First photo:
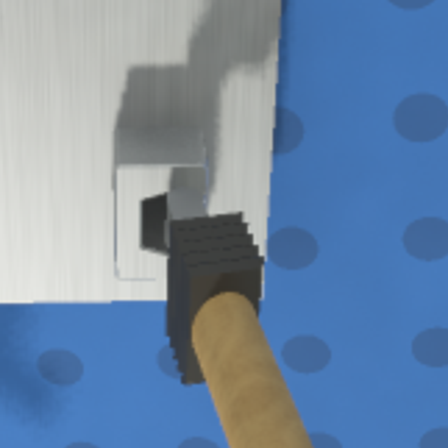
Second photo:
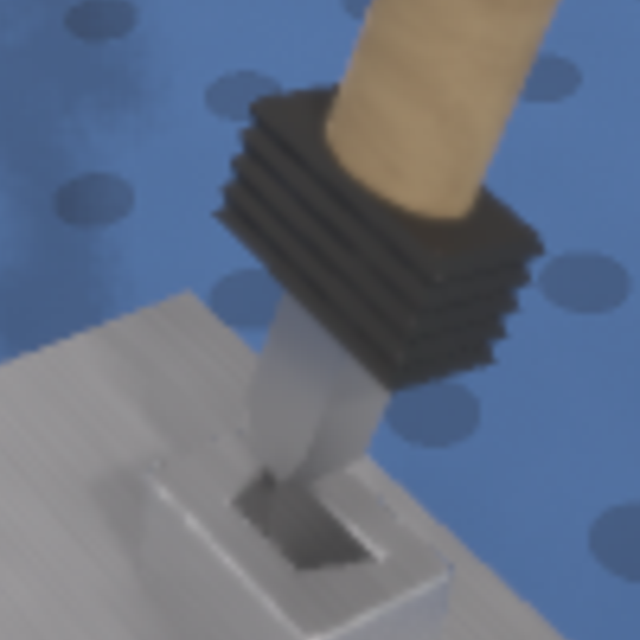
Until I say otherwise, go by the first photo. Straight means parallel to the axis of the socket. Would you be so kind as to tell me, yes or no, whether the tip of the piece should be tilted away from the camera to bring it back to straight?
Yes

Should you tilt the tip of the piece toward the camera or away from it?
away

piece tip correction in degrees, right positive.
10

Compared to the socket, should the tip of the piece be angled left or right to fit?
Right.

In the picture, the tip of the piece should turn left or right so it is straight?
right

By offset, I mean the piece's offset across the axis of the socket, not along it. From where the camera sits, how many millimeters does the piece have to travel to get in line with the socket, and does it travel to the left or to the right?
2 mm, to the left

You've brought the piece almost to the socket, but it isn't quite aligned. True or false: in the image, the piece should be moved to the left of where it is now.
True

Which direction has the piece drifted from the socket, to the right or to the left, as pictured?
It has drifted to the right.

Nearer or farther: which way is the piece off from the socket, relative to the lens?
Nearer
